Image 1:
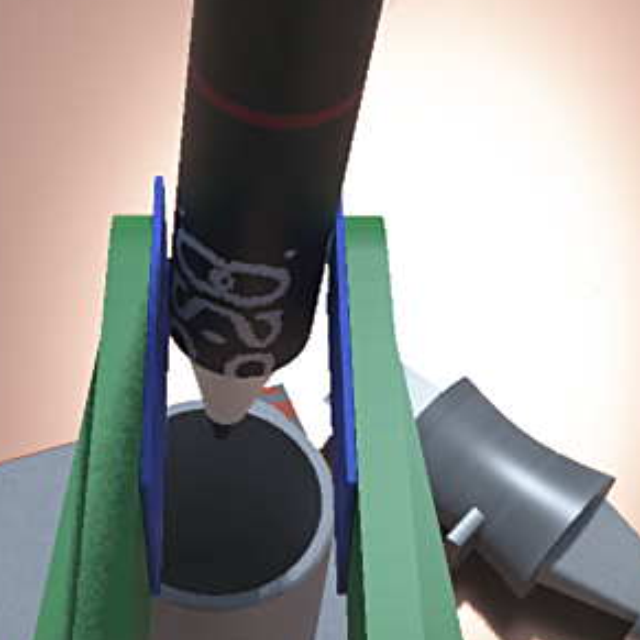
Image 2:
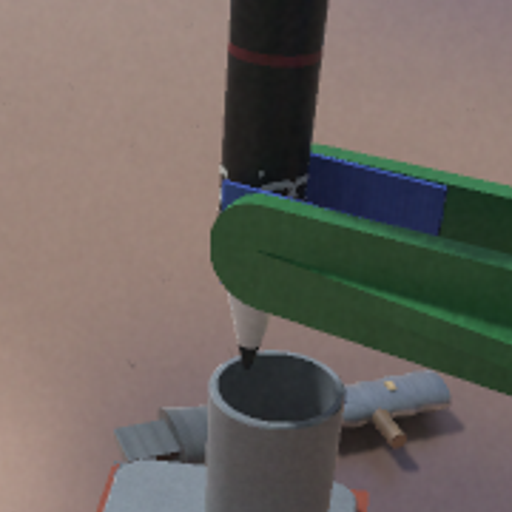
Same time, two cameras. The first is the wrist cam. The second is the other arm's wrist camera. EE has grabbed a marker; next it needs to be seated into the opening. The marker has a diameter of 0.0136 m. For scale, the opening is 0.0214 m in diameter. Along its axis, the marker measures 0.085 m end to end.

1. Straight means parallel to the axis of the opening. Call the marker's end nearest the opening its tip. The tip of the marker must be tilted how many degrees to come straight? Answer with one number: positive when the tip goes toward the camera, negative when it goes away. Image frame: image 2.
-3°

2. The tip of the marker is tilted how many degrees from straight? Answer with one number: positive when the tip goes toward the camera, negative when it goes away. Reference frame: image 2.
+3°

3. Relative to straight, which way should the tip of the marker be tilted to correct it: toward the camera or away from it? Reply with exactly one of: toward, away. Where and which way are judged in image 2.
away

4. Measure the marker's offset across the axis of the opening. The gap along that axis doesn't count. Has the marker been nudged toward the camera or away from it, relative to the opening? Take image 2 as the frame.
Away from it

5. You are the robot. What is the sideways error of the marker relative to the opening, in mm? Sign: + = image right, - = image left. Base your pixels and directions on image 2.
-5.7 mm

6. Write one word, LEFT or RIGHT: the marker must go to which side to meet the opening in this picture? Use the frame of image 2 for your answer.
RIGHT

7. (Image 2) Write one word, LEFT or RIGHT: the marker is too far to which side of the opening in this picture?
LEFT
